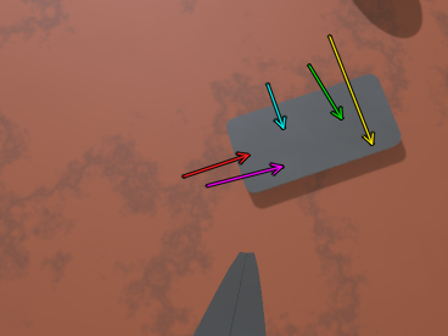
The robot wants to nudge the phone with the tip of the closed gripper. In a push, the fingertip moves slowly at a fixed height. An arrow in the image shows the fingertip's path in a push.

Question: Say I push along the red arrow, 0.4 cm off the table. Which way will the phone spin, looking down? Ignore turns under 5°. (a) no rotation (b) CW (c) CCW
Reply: a
